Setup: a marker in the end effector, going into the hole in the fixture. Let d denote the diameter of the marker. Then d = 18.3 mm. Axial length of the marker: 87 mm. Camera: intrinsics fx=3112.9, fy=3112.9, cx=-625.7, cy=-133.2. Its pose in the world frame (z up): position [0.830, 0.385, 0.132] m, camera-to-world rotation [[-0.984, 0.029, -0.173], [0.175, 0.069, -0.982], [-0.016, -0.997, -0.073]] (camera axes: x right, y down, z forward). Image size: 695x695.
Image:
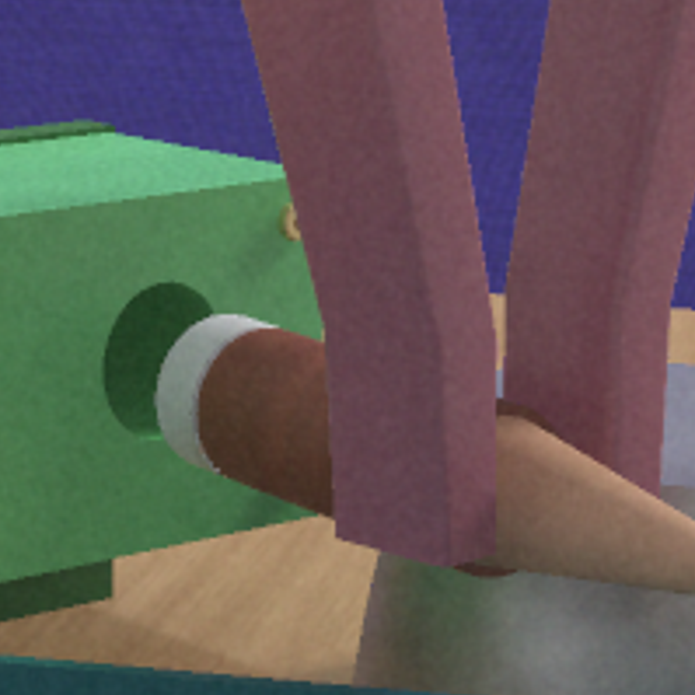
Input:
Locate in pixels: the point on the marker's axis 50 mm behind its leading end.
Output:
(518, 497)
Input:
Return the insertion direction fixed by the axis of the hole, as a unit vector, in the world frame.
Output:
[0.33, -0.94, 0.00]
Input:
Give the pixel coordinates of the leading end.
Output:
(215, 389)
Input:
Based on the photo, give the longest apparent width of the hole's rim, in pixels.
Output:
159 px
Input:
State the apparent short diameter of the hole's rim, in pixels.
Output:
116 px
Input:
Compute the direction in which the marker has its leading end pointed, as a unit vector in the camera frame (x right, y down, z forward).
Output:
[-0.37, -0.07, 0.93]
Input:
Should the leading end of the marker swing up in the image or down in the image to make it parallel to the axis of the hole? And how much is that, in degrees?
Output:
down, 2.7°
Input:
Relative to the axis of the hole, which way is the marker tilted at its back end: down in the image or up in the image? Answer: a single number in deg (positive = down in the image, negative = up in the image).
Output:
+2.7
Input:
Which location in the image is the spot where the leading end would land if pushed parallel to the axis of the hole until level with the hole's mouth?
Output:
(150, 371)
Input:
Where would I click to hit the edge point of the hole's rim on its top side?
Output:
(182, 283)
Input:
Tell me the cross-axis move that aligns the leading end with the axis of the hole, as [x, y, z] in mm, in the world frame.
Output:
[-1.9, -0.7, 1.0]
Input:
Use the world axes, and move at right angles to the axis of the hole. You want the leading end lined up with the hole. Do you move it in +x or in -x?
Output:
-x
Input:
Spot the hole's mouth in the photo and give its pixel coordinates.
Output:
(163, 360)
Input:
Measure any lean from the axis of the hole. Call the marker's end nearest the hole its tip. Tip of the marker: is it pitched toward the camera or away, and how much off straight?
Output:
Away, 7.1°
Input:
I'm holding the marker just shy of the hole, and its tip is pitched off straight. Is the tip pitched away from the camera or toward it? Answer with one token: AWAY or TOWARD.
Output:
AWAY
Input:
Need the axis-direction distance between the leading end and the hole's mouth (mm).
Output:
10.9 mm
